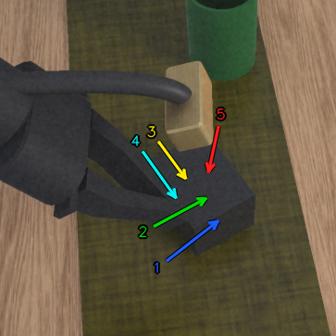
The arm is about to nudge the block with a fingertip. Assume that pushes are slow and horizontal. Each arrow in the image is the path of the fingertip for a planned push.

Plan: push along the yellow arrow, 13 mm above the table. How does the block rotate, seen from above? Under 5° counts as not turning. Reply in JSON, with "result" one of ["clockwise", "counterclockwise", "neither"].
{"result": "neither"}
